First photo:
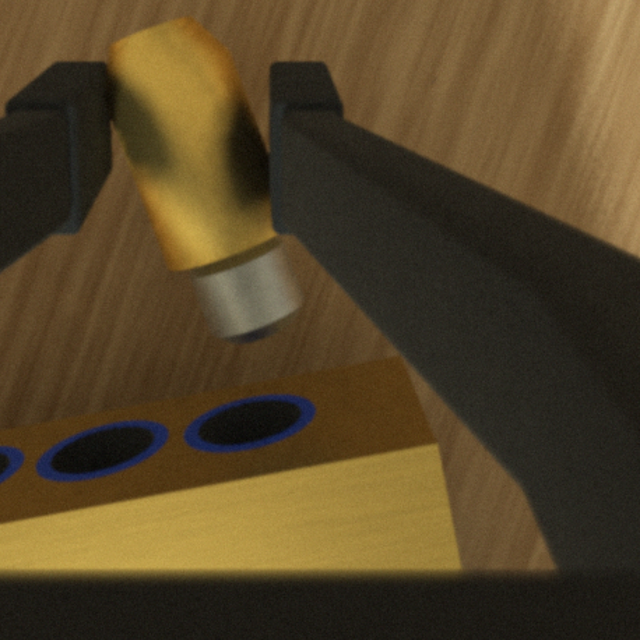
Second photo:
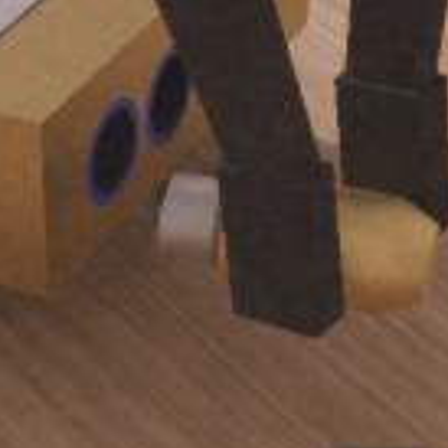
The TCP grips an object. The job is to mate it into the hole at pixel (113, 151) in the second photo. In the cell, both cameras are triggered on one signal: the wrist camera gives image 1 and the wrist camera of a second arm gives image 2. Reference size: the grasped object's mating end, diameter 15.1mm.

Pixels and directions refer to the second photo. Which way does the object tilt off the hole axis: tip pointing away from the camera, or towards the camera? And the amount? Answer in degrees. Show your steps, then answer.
If it were straight, the object would be seen about 68° from end-on
It's seen about 76° from end-on
Its tail end leans 76 - 68 = 8° away from the camera, so its tip points towards the camera
Answer: towards, 8°

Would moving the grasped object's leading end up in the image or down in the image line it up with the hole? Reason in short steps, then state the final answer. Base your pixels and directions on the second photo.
Tip at (159, 211), hole at (113, 151)
Gap along the axis ≈ 11.2 mm
Pushed straight in, it lands at (103, 196)
Its miss has a component of 45.4 px down in the image
Scale that way ≈ 5.72 px/mm
Offset = 45.4 / 5.72 = 7.9 mm
Answer: up

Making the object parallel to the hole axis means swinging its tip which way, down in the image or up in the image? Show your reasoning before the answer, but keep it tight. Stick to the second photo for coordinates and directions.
Tip at (159, 211)
30 mm back along its center line: (324, 244)
If it were straight, that would be at (315, 255)
The difference has a component of 13.6 px up in the image
At about 5.92 px/mm, that's 13.6 / 5.92 = 2.3 mm
Its tail end leans asin(2.3 / 30) = 4° that way, so its tip points down in the image
Answer: up
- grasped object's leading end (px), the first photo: (263, 329)
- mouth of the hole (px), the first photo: (249, 421)
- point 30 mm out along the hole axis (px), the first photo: (209, 223)
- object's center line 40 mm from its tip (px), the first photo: (170, 84)
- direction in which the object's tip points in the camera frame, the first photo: [0.35, 0.94, 0.03]
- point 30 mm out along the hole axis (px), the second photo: (267, 193)
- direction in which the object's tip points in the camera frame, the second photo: [-0.94, -0.23, 0.24]
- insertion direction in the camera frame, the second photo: [-0.88, -0.31, 0.36]
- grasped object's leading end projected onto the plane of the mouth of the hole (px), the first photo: (277, 399)

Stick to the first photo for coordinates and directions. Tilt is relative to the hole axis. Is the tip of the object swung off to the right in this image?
Yes.

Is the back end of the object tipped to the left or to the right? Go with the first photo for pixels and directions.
left
